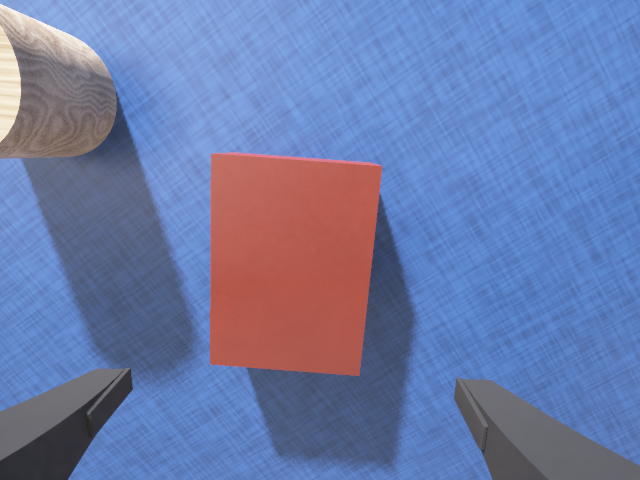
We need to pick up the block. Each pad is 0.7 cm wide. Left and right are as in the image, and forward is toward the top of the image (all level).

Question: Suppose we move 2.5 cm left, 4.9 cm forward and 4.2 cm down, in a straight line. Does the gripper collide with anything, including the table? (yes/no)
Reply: yes
